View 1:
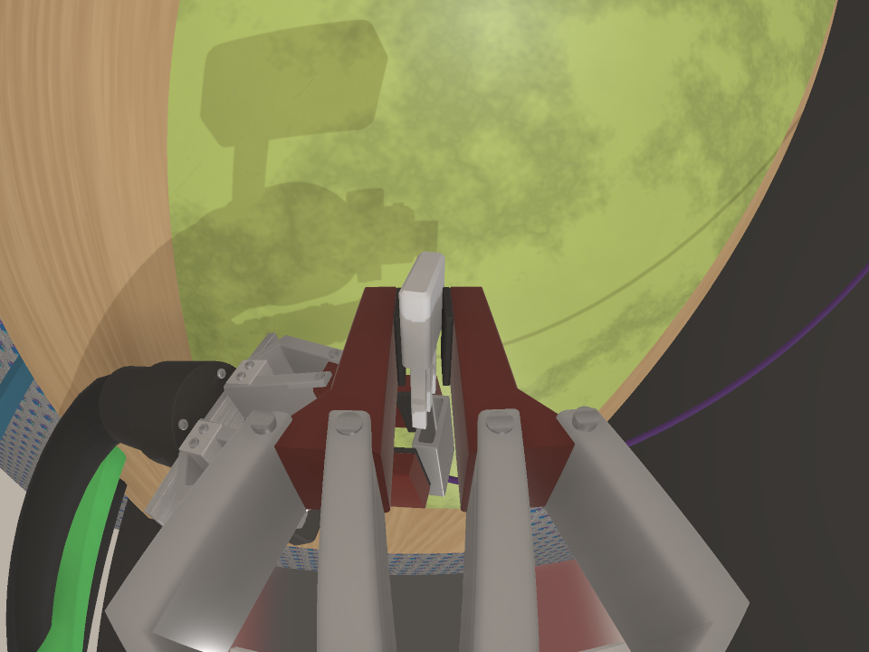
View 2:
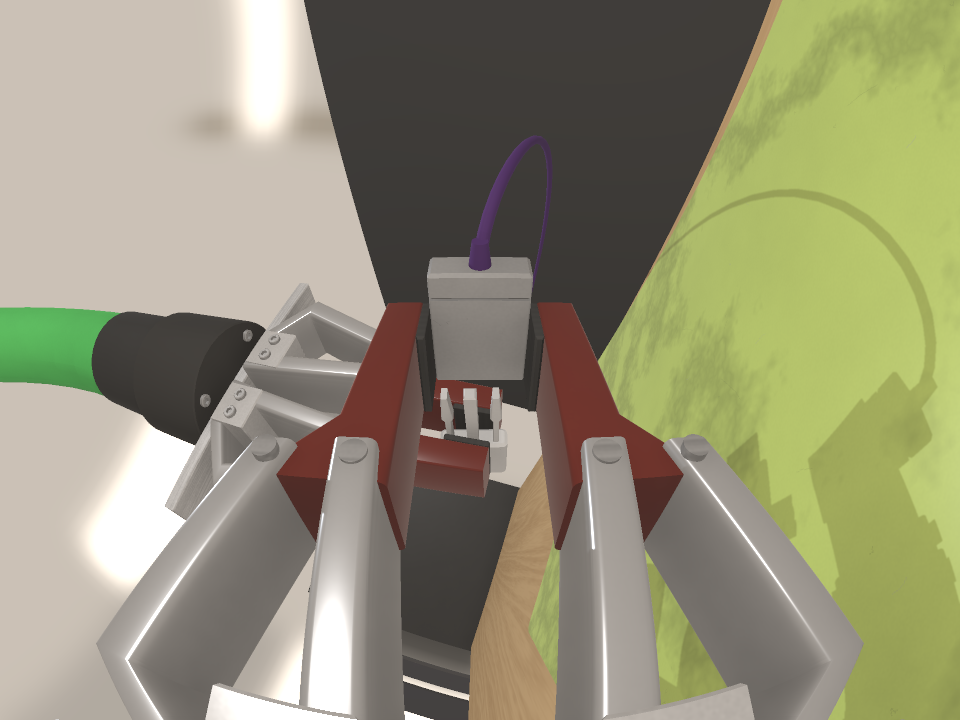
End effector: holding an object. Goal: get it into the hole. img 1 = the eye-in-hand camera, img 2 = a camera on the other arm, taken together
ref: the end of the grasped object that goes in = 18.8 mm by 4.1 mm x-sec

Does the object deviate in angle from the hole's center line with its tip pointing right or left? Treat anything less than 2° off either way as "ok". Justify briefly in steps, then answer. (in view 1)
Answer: Tip at (424, 407)
30 mm back along its center line: (424, 329)
If it were straight, that would be at (412, 331)
The difference has a component of 12.0 px right
At about 3.83 px/mm, that's 12.0 / 3.83 = 3.1 mm
Its tail end leans asin(3.1 / 30) = 6° that way, so its tip points left
Final answer: Left

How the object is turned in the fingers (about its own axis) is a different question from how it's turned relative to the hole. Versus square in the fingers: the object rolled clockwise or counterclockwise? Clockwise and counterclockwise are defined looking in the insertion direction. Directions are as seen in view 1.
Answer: Clockwise

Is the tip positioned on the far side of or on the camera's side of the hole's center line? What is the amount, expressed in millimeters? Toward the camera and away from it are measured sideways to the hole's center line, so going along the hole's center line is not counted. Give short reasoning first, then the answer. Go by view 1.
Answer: View 1: tip at (424, 407), hole at (431, 419)
View 2: tip at (469, 393), hole at (480, 369)
Let g be the gap along the axis, d the offset away from view 1's camera, and s the offset to the right in view 1
s ≈ -1.6 mm
In view 1 it looks 3.9 mm out along the axis: 0.65 g + 0.76 d + 0.01 s = 3.9
In view 2 it looks -2.9 mm across the axis (right is positive): 0.95 d + 0.32 s = -2.9
Solving: g = 9.0 mm, d = -2.5 mm
Final answer: 2.5 mm to the camera's side
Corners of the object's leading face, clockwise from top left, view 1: (423, 388), (435, 389), (425, 429), (412, 427)
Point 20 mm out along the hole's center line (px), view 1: (424, 376)
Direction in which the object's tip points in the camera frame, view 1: [-0.01, 0.81, 0.58]
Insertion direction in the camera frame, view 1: [0.09, 0.80, 0.59]
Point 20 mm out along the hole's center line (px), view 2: (480, 414)
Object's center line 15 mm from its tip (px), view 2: (472, 420)
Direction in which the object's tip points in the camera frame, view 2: [-0.03, -0.64, -0.77]
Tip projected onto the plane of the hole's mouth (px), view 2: (469, 371)
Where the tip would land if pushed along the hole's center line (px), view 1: (427, 425)
